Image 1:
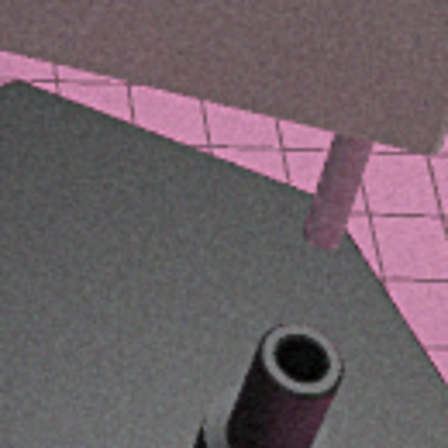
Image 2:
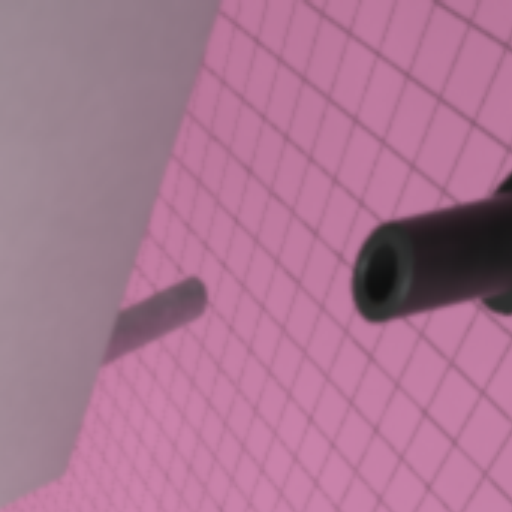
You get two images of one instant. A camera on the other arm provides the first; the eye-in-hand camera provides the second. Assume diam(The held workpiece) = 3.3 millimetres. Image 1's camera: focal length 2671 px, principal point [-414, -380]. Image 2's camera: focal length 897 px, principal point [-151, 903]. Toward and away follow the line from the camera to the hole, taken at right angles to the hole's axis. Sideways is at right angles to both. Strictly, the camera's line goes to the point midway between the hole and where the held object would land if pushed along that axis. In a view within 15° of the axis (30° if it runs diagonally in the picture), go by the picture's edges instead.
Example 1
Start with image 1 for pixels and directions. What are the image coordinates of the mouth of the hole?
[301, 358]
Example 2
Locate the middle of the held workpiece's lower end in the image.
[320, 238]
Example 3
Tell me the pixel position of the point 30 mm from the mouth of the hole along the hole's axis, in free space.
[385, 167]
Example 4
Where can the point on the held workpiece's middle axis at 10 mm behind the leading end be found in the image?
[350, 149]
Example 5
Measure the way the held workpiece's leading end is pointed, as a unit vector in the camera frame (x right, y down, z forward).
[-0.11, 0.86, 0.51]
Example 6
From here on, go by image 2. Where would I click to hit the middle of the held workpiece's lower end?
[197, 296]
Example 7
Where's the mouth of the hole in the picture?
[377, 275]
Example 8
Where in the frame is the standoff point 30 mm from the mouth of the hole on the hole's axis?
[59, 352]
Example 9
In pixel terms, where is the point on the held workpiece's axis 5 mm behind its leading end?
[148, 320]
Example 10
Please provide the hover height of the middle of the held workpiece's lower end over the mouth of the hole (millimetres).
18.2 mm
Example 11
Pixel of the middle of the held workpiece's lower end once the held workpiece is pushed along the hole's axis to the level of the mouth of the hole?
[394, 248]
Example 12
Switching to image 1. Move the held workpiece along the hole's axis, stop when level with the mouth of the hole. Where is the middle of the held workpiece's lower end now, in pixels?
[273, 350]
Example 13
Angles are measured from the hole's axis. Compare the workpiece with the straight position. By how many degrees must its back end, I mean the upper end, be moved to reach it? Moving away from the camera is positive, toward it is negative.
-14°
